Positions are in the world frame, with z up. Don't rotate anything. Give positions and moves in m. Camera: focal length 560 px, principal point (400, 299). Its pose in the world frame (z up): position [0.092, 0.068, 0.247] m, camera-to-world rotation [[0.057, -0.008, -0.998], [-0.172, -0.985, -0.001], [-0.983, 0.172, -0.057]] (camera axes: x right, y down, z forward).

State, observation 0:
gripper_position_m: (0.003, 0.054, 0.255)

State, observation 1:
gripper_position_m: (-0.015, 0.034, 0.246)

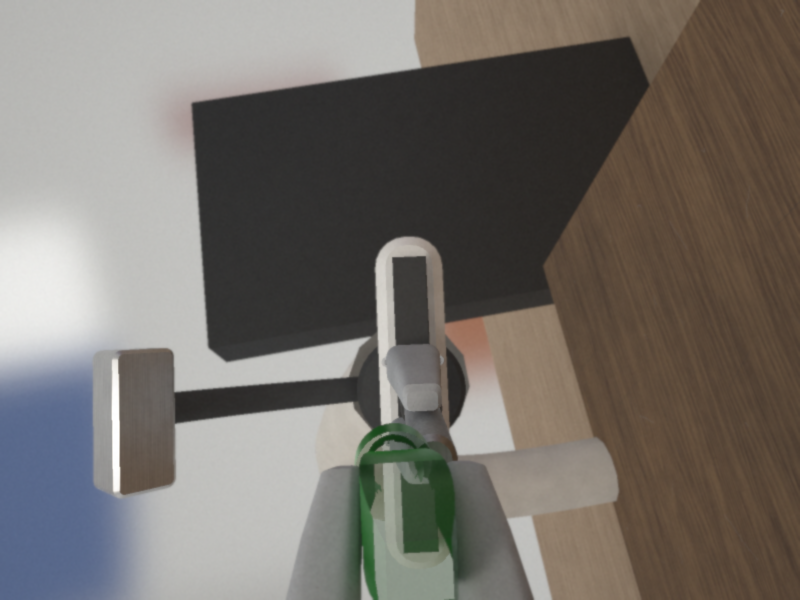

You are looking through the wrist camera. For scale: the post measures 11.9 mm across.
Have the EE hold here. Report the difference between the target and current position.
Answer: (0.000, 0.000, 0.000)
